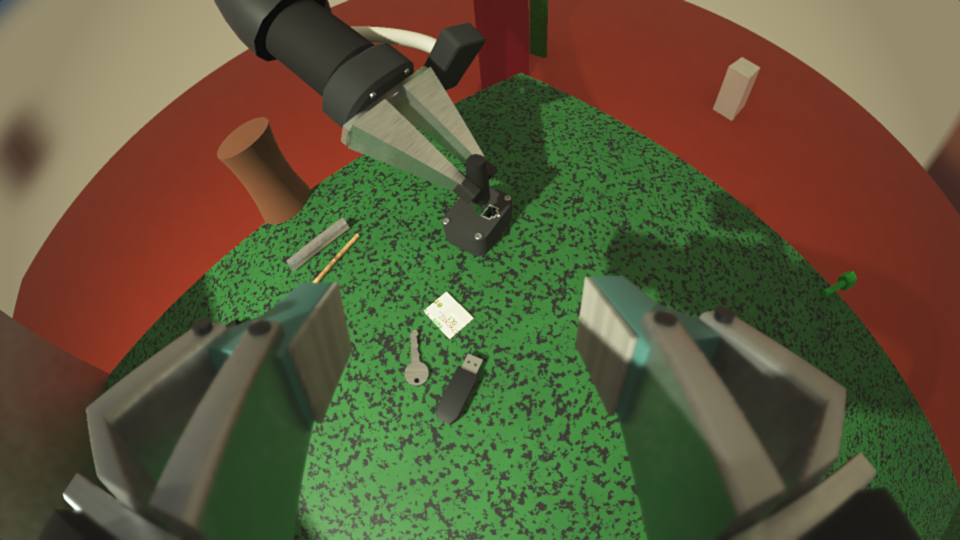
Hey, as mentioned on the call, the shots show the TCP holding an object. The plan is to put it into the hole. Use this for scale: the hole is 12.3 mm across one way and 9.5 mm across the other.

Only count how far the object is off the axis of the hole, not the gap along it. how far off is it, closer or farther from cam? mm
closer, 8.3 mm
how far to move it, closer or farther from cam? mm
farther, 8.3 mm
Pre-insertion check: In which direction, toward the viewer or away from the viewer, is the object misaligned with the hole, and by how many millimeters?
Toward the viewer, 8.3 mm
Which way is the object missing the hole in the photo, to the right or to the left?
It's missing it to the left.
